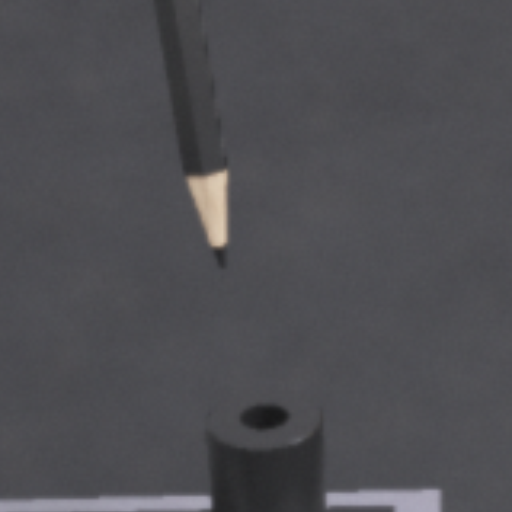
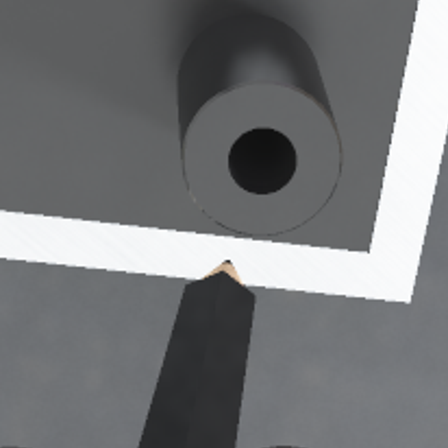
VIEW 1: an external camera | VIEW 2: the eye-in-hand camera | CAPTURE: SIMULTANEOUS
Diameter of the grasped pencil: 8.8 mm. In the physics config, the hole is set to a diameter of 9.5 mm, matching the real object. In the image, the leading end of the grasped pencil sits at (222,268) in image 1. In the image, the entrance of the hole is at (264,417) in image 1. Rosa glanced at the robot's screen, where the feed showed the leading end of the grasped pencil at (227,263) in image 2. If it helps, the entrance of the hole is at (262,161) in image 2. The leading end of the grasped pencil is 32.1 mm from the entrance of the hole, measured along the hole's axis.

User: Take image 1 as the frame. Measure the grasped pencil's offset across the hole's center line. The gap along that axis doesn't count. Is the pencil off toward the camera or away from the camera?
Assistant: toward the camera
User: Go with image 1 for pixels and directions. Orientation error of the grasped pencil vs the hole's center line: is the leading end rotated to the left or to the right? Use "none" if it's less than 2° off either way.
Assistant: right
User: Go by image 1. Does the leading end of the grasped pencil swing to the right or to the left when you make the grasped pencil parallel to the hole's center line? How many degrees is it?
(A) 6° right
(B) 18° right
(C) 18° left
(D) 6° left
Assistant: D
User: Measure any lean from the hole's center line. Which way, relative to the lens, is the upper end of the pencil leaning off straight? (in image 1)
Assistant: Away from the lens
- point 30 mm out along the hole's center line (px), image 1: (257,274)
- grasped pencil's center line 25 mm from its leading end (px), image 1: (200,137)
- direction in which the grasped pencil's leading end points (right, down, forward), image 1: [0.14, 0.97, 0.21]
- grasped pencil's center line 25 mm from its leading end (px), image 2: (214,327)
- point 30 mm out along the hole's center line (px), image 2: (279,252)
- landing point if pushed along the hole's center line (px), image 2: (216,164)
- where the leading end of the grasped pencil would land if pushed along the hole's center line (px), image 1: (231,421)
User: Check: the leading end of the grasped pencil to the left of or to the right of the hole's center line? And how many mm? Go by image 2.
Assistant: 6.3 mm left
